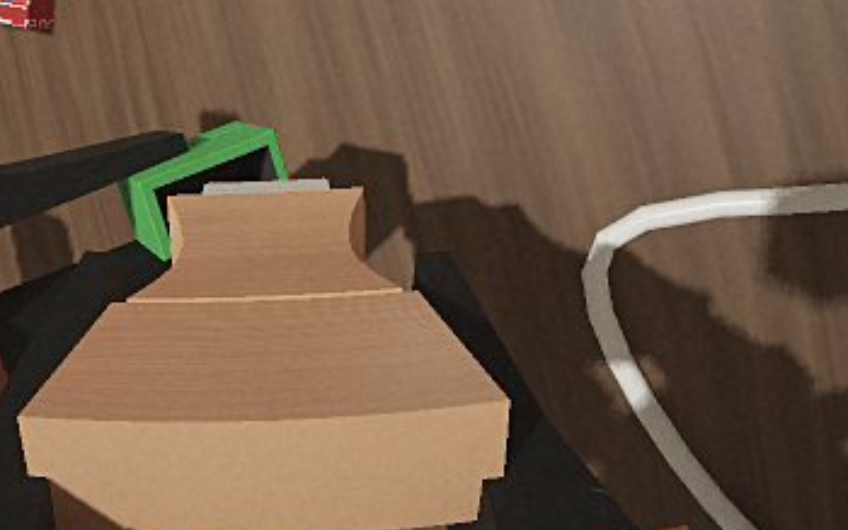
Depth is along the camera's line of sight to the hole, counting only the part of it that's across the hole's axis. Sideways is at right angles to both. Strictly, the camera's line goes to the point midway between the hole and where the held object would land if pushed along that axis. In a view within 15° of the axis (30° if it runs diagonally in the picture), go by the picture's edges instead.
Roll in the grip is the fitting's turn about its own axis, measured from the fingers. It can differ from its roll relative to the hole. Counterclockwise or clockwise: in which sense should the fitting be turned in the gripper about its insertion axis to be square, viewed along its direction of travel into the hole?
Clockwise
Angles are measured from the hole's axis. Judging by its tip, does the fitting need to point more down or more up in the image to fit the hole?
down
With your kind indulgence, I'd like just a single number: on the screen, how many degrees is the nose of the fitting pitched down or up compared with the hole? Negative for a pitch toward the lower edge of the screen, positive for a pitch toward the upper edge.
+17°
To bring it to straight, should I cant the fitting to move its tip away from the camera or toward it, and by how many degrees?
Tip toward the camera, 19°
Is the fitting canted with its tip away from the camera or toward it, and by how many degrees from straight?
Tip away from the camera, 19°
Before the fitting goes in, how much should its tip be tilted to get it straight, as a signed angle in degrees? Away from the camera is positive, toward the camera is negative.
-19°
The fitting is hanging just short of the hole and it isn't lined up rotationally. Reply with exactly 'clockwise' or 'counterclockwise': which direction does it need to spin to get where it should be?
counterclockwise
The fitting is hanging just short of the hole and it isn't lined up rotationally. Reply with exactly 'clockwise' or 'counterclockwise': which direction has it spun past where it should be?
clockwise
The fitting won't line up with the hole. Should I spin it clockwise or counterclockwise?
Spin it 14° counterclockwise.
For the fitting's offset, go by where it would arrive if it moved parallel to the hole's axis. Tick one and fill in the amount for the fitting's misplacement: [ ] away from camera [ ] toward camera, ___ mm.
Away from camera, 3 mm
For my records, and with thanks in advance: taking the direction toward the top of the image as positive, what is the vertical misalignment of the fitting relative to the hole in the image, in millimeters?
+2 mm
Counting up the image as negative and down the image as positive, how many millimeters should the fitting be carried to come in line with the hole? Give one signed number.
+2 mm
